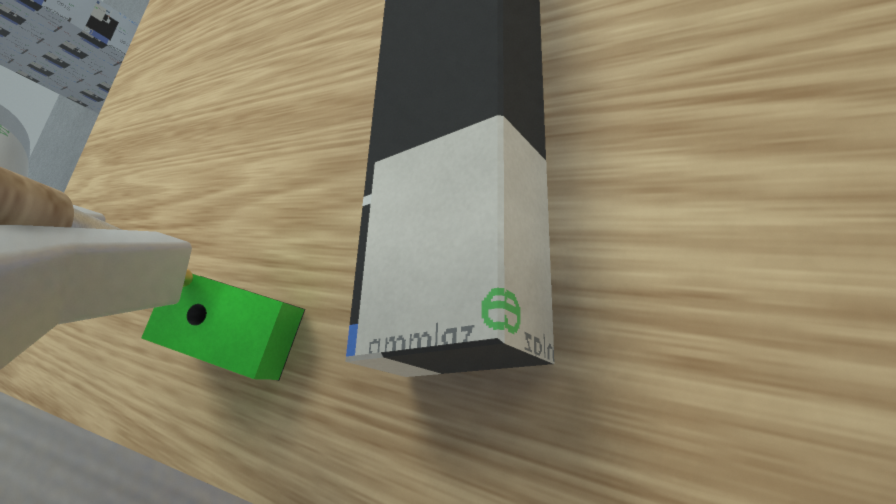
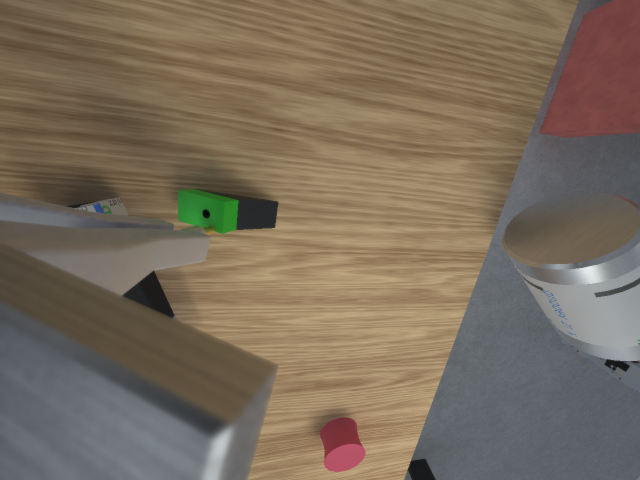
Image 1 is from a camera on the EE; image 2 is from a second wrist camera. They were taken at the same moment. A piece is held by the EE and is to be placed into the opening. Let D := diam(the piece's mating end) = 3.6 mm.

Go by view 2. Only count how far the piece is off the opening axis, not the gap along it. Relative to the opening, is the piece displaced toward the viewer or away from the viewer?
Toward the viewer

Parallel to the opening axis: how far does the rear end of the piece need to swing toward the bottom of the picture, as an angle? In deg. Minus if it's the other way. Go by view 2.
-2.3

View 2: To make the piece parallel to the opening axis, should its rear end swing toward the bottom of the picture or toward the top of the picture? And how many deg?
up, 2.3°

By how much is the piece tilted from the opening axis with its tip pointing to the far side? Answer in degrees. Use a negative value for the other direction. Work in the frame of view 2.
-1.3
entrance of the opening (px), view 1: [196, 314]
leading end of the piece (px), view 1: [186, 278]
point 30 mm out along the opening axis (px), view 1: [62, 285]
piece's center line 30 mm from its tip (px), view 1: [56, 228]
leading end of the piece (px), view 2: [213, 228]
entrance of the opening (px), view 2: [206, 213]
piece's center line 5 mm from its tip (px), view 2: [204, 231]
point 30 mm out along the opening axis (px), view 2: [137, 226]
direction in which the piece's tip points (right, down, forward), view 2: [0.30, -0.28, 0.91]
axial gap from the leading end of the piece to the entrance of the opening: 0.06 cm
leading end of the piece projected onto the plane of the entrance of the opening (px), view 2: [214, 228]
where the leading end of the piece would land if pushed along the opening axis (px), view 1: [188, 279]
